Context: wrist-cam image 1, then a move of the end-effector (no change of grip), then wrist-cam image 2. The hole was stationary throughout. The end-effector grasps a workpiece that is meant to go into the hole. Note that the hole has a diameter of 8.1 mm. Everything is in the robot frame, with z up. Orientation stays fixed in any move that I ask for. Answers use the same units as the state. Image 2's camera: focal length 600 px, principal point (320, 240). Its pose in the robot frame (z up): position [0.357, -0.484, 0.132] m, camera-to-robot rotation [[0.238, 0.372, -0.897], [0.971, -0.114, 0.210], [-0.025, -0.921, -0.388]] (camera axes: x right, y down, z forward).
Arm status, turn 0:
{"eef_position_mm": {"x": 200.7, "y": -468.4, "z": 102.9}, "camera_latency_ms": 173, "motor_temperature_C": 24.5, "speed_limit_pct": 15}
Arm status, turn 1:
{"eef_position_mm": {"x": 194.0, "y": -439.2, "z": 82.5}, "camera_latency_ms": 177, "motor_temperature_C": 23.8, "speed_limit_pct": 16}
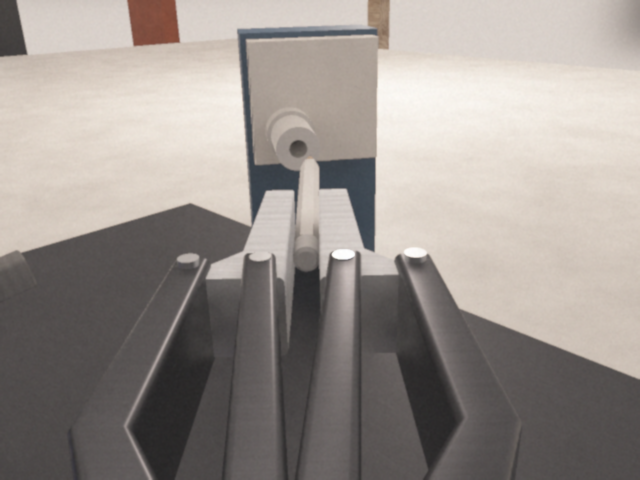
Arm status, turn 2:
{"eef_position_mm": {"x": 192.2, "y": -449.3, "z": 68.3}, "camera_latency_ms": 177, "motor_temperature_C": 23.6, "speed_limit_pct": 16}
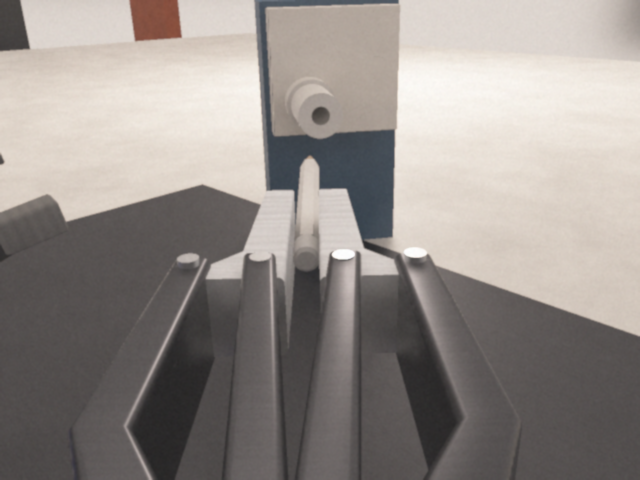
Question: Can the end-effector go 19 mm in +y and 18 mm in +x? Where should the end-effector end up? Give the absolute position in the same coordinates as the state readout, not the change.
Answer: {"x": 210.2, "y": -430.3, "z": 68.3}

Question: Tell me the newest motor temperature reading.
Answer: 23.6 C
